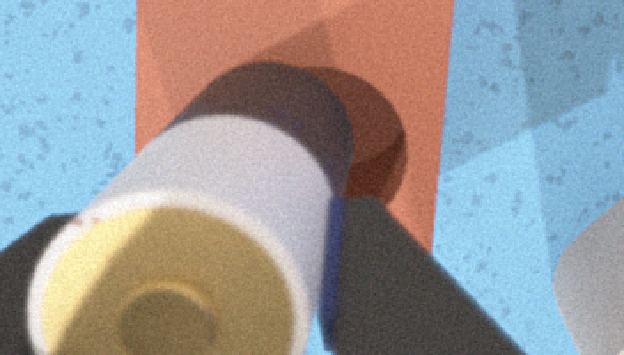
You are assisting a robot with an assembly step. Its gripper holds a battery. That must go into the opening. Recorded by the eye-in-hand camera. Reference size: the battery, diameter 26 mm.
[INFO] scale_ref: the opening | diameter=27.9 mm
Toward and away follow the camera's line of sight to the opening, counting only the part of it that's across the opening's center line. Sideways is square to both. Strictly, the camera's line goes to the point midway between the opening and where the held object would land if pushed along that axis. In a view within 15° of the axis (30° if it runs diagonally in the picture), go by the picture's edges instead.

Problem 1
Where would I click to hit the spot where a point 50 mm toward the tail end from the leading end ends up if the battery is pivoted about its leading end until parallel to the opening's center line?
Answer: (169, 323)
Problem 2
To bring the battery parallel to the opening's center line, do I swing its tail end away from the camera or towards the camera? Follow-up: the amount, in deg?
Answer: 0 degrees
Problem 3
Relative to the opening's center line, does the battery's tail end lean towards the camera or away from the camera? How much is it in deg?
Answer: 0 degrees
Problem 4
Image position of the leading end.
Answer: (269, 142)
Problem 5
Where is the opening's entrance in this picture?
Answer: (318, 153)
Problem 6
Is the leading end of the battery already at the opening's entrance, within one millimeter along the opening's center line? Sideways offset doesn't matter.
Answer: Yes
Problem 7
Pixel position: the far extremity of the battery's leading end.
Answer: (237, 214)
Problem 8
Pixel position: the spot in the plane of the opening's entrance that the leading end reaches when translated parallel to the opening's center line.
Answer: (270, 142)
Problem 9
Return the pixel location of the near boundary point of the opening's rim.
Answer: (354, 74)
